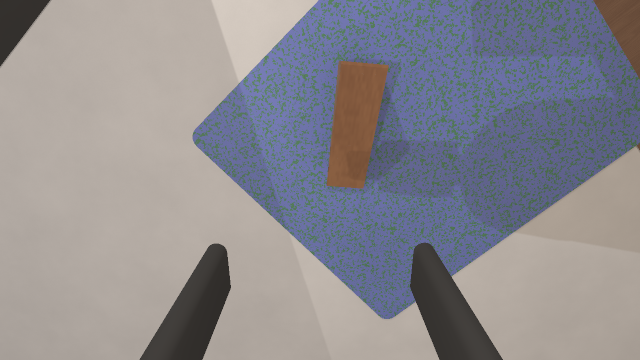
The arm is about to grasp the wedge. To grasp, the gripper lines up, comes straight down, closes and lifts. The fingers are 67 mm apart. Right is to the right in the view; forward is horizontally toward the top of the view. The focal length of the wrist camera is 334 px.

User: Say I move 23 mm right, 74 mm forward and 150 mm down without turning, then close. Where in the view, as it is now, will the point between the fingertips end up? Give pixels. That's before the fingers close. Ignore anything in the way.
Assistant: (352, 59)

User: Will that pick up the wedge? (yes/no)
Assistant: yes
